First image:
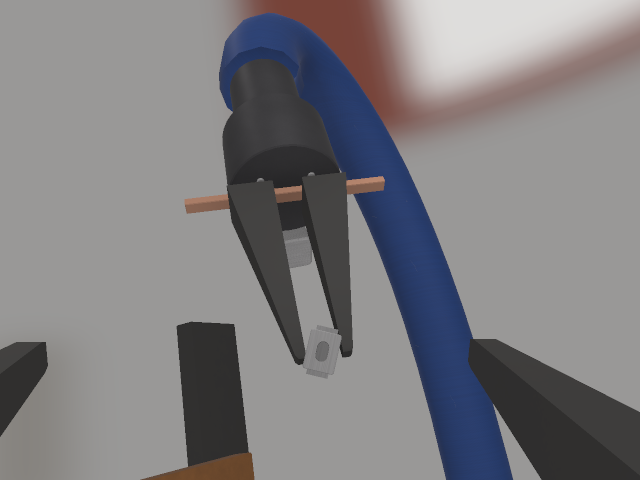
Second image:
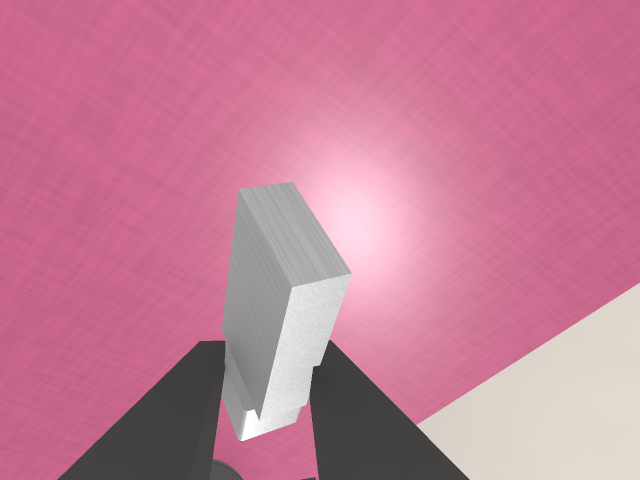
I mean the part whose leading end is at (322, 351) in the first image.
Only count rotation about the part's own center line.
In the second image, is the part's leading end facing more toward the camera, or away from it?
Away

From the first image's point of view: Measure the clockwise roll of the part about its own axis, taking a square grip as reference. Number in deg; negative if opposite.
22

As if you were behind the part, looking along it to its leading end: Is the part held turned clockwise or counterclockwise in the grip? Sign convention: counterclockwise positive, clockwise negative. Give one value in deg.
22

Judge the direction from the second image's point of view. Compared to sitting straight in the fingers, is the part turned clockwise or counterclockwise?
Counterclockwise

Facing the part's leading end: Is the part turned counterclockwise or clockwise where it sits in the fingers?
Clockwise
